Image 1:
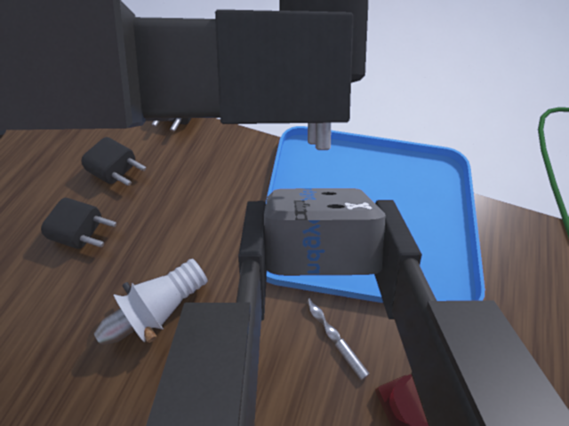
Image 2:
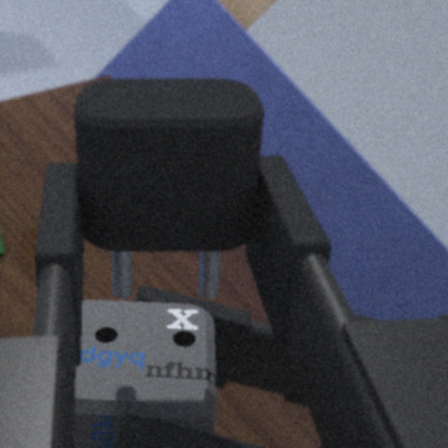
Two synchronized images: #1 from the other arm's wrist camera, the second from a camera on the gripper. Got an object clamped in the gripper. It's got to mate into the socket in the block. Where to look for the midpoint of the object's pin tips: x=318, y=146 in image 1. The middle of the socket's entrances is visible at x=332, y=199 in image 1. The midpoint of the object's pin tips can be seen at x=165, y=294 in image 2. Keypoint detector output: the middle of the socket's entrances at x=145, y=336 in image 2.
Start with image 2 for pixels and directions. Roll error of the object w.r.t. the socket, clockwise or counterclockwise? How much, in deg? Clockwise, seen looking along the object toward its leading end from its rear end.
counterclockwise, 3°
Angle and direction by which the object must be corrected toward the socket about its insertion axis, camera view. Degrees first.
3° clockwise
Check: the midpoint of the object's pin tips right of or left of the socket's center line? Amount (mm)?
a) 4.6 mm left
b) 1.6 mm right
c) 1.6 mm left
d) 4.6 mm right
d
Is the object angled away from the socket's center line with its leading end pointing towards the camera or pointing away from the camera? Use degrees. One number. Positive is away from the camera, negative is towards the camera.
0
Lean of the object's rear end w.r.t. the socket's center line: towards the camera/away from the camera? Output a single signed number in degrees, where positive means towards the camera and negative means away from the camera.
0
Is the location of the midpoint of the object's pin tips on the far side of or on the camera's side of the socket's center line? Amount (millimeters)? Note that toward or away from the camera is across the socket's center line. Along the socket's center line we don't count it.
camera's side, 5.6 mm
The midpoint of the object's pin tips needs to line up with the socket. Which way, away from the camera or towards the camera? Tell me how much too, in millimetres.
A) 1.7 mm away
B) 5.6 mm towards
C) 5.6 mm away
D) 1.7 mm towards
C
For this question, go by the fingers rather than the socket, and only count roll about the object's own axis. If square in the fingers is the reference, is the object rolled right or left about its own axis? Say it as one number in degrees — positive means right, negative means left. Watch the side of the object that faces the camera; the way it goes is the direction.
-4
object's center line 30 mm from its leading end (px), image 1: x=319, y=42
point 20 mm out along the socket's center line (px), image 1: x=333, y=138
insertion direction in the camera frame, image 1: [0.01, 0.97, 0.26]
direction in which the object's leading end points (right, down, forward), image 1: [0.01, 0.97, 0.26]
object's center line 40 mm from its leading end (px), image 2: x=167, y=131
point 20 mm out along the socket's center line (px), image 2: x=144, y=270
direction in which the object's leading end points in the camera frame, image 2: [0.01, 0.88, 0.47]
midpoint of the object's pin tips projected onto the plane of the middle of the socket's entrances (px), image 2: x=164, y=353
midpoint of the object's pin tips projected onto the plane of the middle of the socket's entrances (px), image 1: x=317, y=203
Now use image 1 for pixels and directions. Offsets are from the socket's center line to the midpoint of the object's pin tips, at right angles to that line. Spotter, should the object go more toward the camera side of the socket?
No
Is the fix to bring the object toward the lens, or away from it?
Away from the lens, 5.4 mm.
